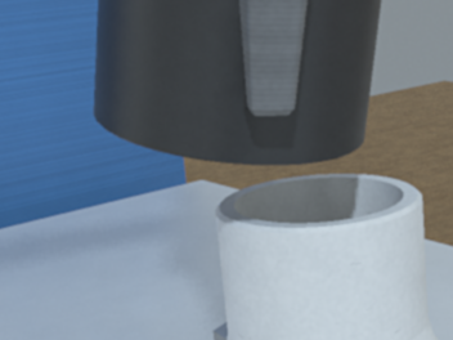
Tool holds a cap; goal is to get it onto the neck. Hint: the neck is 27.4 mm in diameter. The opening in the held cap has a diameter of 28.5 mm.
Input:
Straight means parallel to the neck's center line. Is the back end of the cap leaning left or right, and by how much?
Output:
Right, 10°
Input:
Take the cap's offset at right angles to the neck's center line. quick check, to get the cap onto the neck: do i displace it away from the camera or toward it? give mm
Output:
away from the camera, 6 mm
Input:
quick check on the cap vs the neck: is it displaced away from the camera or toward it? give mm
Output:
toward the camera, 6 mm
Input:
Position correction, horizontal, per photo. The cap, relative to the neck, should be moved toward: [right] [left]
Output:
Right
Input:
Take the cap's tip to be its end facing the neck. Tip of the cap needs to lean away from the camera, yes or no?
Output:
No
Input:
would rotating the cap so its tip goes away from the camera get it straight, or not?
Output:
no
